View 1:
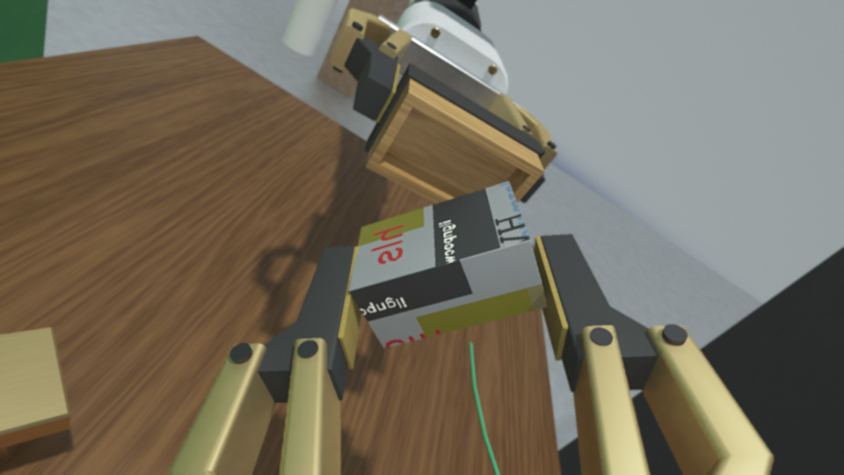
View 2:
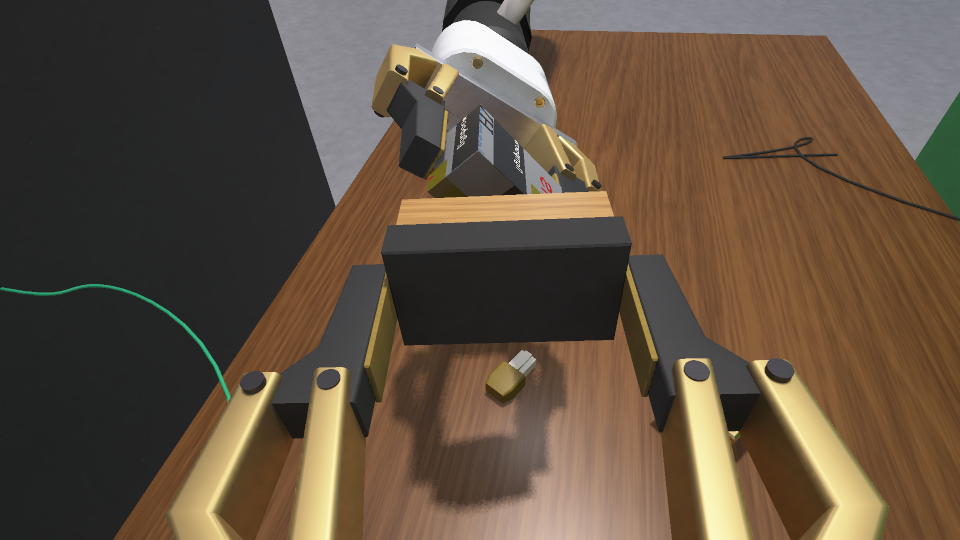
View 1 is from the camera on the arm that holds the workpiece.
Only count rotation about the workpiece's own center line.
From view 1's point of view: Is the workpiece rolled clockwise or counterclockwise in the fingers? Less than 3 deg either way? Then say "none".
counterclockwise
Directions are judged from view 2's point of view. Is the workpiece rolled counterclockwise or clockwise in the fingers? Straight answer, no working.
clockwise
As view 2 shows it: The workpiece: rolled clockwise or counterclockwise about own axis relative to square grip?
clockwise
